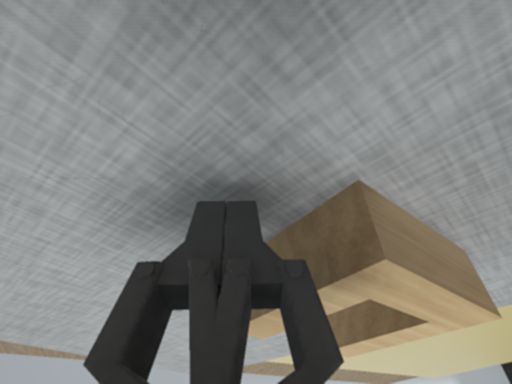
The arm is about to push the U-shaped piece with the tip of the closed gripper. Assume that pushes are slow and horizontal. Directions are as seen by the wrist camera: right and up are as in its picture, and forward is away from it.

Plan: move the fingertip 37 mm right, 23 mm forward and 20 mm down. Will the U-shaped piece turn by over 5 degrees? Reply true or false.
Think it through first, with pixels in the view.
The push goes from (228, 217) to (317, 258).
In the view, it goes mostly right.
The center of mass is at (362, 284). Projected to the push's height, it's at (360, 276).
The push's line passes through the center of mass.
Pushing right, through the center of mass, slides it with almost no turn.
Answer: false

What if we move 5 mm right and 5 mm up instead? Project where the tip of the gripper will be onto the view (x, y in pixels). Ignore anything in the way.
(241, 203)

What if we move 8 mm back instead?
(226, 219)

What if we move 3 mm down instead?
(228, 227)
